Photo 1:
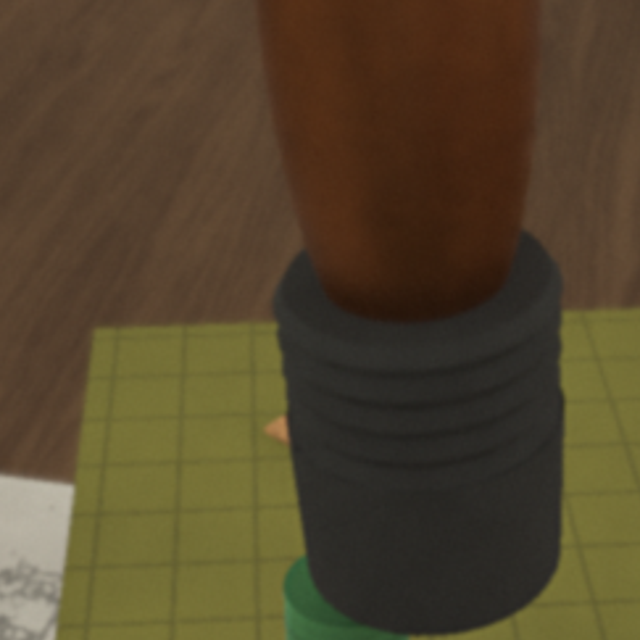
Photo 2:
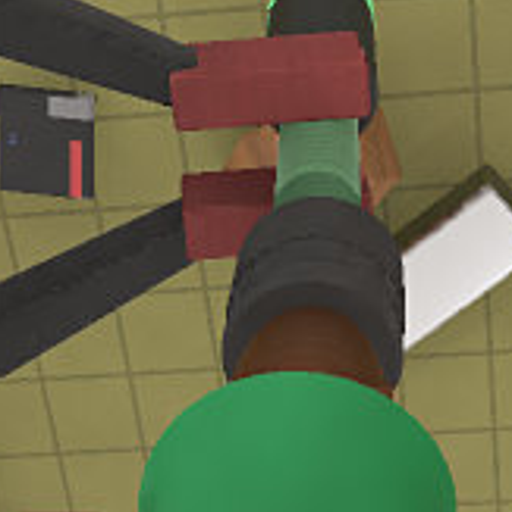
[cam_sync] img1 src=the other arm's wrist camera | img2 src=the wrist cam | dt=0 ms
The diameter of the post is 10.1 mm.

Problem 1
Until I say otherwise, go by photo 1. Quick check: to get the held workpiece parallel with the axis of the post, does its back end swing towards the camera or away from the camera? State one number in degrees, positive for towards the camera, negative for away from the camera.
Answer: -2

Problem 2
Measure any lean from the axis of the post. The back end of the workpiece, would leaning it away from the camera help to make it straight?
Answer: Yes

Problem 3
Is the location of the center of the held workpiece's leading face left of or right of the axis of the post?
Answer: right

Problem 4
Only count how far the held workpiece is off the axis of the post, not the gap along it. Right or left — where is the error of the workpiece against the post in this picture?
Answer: Right
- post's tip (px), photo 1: (347, 584)
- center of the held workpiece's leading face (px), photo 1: (433, 550)
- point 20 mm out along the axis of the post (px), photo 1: (347, 360)
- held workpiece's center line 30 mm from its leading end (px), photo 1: (409, 175)
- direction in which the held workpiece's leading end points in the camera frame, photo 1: [0.10, 0.70, 0.71]
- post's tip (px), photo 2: (317, 211)
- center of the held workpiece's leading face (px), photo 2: (319, 275)
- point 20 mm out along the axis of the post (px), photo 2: (316, 291)
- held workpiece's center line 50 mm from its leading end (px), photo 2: (300, 485)
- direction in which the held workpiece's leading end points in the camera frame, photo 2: [0.03, -0.46, 0.89]
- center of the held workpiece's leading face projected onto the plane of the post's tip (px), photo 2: (319, 262)
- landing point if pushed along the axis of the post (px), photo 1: (431, 584)
